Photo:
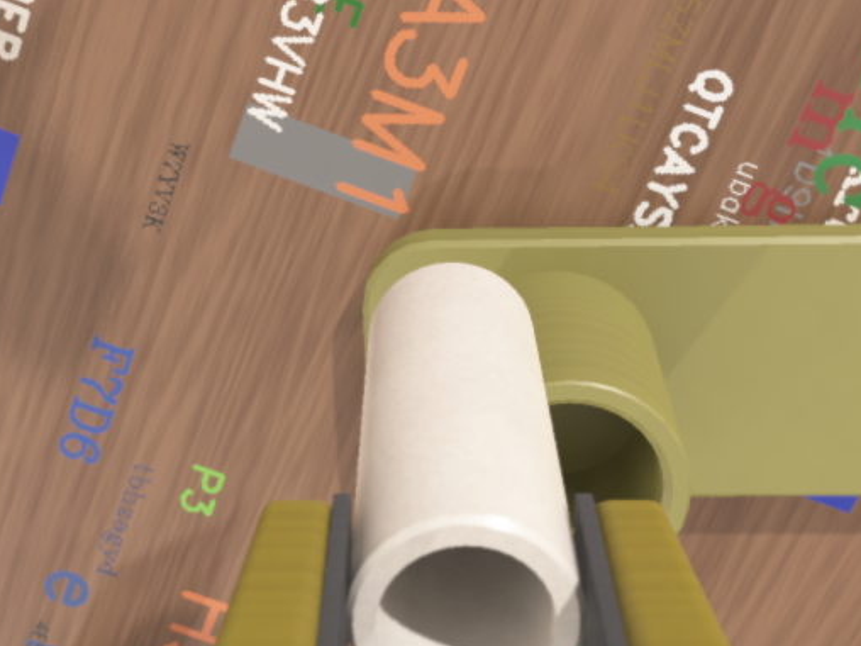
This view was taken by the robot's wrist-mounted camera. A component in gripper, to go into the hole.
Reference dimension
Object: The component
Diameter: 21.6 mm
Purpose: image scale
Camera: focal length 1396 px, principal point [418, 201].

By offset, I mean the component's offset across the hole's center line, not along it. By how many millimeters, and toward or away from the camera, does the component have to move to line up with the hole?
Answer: 26.3 mm away from the camera.

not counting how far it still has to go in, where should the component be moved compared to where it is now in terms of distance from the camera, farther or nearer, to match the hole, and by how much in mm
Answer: farther, 26.3 mm

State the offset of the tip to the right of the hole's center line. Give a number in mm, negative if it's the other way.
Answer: -14.8

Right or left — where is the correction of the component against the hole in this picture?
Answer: Right

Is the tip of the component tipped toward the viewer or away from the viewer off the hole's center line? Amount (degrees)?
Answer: 0°

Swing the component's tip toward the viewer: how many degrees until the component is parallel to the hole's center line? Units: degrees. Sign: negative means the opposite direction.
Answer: 0

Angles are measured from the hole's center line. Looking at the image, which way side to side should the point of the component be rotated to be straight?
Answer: Right

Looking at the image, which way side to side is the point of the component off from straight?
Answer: Left

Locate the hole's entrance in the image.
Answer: [569, 491]

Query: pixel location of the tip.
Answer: [451, 339]

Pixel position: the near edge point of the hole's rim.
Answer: [565, 407]

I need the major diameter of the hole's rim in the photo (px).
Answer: 190 px

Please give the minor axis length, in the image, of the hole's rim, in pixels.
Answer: 165 px

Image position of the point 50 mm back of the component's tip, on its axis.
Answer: [462, 553]

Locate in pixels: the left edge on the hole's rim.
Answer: [474, 495]

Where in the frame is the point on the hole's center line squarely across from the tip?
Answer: [571, 510]

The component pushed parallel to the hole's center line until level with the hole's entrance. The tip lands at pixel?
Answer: [451, 324]
